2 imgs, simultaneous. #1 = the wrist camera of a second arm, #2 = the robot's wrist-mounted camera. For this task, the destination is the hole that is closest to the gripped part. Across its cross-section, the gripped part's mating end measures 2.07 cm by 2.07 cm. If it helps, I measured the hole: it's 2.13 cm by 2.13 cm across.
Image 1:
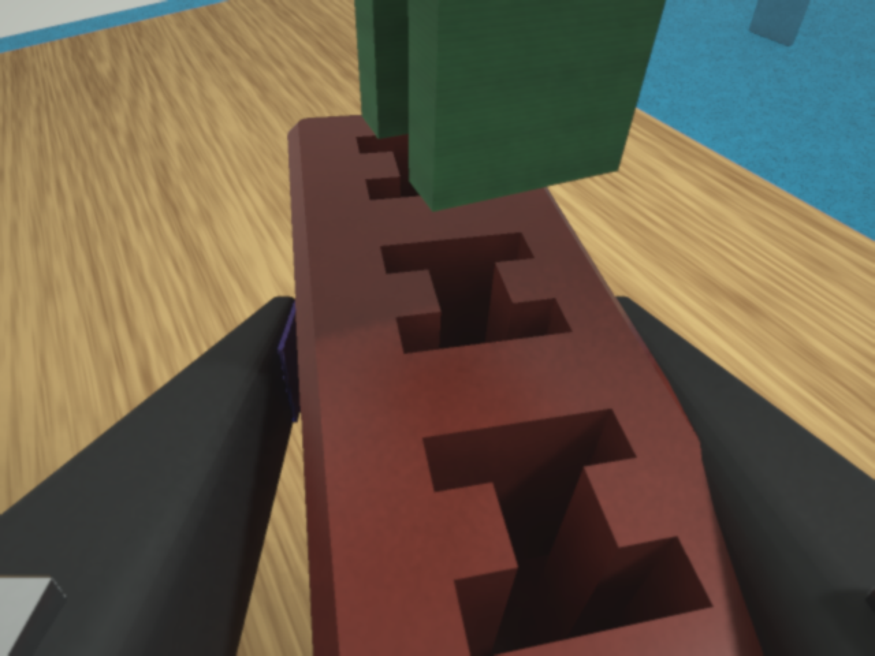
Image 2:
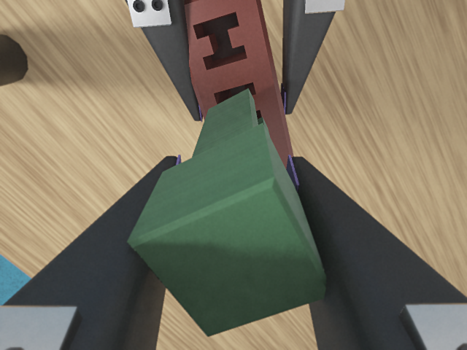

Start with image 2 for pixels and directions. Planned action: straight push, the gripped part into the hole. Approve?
No. Turn the gripped part 12° clockwise, as seen from its rear end. Then guide it straight in.

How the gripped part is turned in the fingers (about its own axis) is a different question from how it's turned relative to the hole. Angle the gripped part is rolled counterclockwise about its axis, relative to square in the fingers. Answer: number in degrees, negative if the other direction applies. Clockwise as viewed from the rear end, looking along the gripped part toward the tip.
28
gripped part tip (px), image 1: [482, 142]
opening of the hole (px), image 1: [469, 285]
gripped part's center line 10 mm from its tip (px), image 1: [491, 45]
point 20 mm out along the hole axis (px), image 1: [482, 147]
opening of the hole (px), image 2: [238, 107]
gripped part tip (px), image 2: [238, 118]
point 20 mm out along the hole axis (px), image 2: [238, 118]
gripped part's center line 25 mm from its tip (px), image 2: [238, 136]
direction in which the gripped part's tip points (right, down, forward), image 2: [0.02, -0.45, 0.89]
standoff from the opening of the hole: 20.7 mm
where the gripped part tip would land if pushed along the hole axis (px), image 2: [238, 107]
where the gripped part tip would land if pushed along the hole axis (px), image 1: [469, 286]
